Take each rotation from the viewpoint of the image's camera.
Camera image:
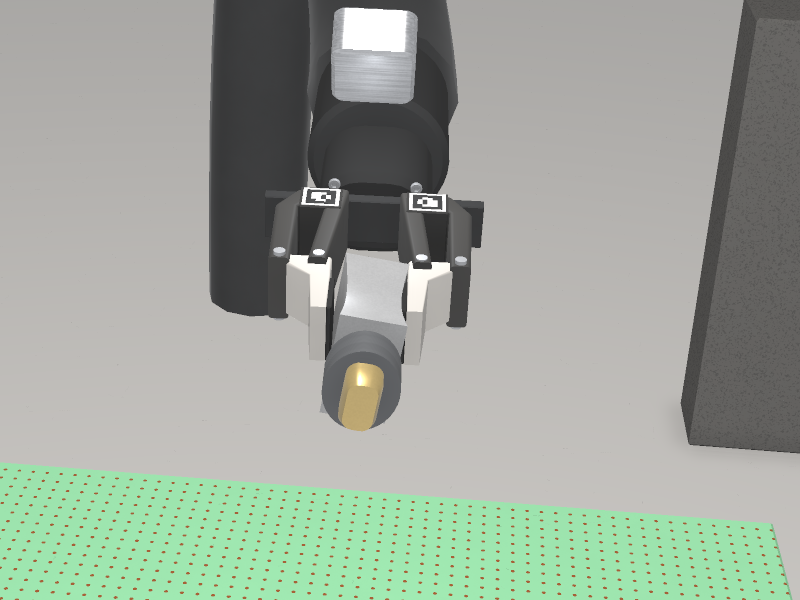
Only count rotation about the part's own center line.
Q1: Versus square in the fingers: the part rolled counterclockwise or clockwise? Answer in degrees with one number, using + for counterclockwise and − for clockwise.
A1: -8
